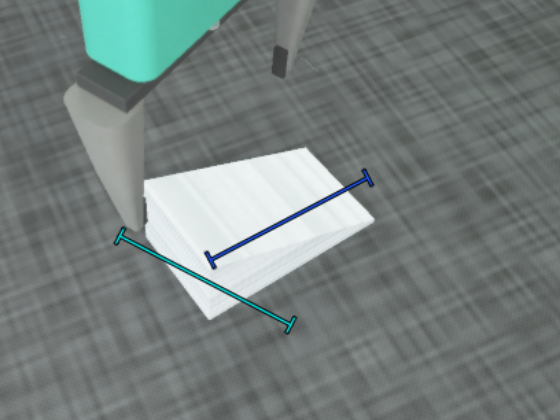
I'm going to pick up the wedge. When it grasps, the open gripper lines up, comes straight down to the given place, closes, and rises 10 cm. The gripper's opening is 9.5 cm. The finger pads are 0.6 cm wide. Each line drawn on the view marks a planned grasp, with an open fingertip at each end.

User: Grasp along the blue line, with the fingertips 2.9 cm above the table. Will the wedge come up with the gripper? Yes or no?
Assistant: No
